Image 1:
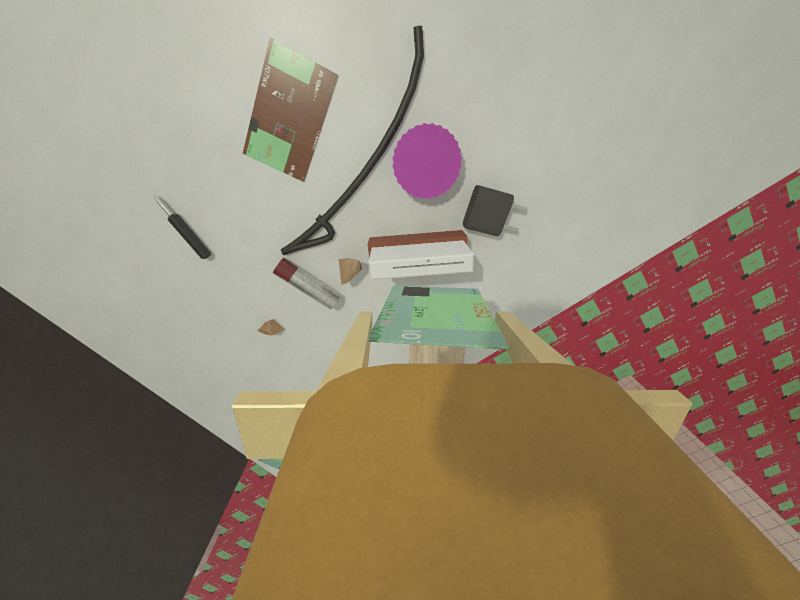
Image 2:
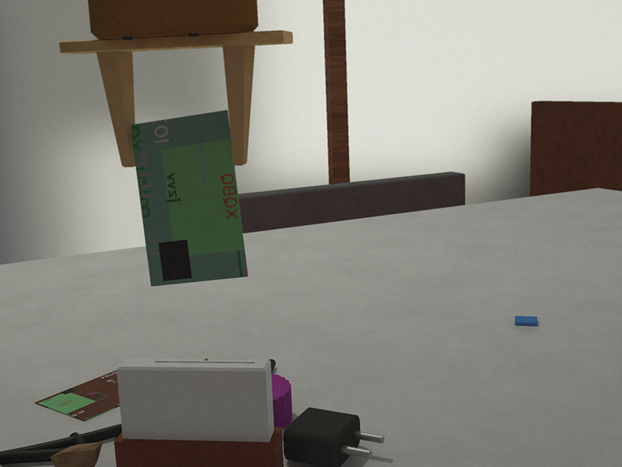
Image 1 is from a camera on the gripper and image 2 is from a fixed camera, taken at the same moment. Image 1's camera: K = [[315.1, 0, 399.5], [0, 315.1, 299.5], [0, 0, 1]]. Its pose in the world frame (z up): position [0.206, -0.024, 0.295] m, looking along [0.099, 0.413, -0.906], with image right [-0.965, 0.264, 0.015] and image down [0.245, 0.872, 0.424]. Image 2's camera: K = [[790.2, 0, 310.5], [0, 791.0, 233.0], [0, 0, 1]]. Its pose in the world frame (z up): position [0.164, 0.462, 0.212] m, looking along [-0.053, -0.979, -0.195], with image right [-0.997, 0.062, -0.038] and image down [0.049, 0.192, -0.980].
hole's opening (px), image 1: (428, 265)
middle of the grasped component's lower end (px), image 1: (435, 287)
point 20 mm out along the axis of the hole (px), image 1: (431, 274)
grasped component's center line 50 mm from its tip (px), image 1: (435, 313)
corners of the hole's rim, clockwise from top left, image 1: (394, 266), (463, 261), (463, 263), (394, 268)
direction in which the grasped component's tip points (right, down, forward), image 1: [0.10, -0.29, 0.95]
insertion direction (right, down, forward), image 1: [-0.02, -0.42, 0.91]
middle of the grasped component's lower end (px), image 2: (198, 281)
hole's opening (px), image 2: (204, 362)
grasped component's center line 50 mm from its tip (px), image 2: (186, 186)
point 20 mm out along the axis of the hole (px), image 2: (202, 326)
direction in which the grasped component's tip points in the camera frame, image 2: [0.12, 0.99, 0.03]
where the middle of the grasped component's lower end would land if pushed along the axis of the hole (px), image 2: (204, 362)
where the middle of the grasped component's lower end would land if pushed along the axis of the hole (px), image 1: (428, 265)

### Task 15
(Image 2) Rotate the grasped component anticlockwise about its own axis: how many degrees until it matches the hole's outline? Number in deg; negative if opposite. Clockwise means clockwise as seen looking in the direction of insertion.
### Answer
4.9

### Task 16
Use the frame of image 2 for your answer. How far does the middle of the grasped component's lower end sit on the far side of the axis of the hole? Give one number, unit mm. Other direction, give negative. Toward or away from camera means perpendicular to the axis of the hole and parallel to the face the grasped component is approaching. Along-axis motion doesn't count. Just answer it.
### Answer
0.0

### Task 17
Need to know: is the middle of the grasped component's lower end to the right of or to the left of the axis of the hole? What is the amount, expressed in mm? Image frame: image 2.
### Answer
left, 0.1 mm

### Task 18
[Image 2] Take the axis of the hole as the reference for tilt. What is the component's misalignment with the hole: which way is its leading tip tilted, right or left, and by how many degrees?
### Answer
Right, 3.3 degrees

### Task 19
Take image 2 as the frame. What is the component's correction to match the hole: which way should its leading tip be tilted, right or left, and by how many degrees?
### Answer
Left, 3.3 degrees

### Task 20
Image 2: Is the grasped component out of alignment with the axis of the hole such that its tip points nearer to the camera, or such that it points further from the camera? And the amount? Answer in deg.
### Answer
nearer, 9.9°

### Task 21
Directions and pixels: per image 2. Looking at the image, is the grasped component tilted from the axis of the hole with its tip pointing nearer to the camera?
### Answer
yes
